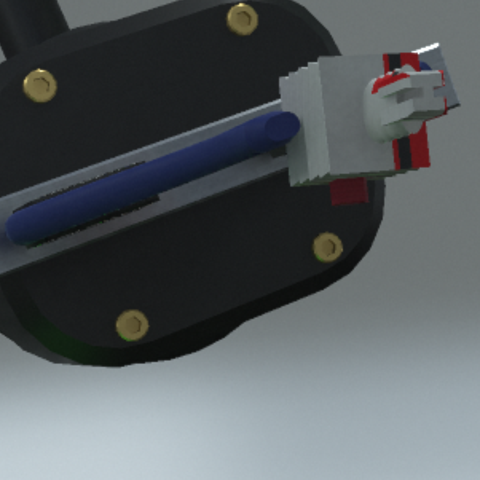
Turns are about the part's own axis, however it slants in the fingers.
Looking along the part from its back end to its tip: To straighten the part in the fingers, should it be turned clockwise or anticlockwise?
clockwise
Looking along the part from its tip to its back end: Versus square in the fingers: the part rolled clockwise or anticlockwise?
clockwise
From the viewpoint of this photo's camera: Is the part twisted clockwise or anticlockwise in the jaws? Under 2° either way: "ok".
clockwise
